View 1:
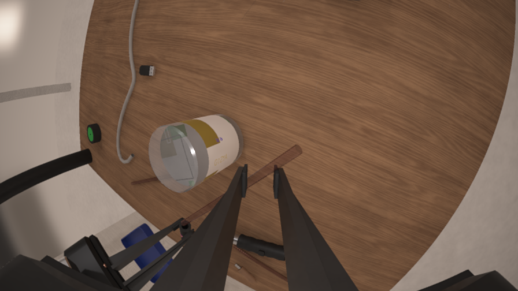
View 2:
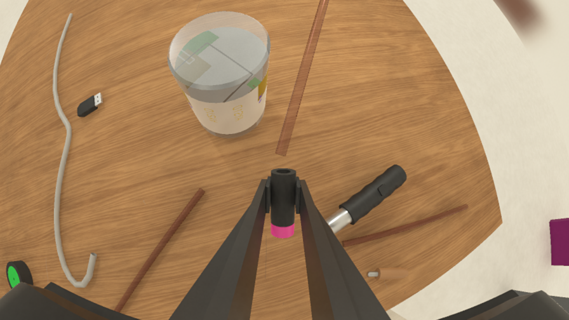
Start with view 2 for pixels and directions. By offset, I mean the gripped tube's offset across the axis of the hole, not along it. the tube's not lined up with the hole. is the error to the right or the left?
to the left

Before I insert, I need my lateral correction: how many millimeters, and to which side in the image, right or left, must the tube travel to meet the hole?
2 mm, right

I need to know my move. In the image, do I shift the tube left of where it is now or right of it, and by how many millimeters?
Right of it, 2 mm

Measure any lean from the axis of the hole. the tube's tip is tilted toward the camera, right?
yes

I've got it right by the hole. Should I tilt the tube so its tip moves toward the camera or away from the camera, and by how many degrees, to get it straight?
Tip away from the camera, 16°

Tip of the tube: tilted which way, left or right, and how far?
15° to the left

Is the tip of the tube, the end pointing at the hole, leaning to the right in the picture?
No

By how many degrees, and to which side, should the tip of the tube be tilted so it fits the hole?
15° to the right
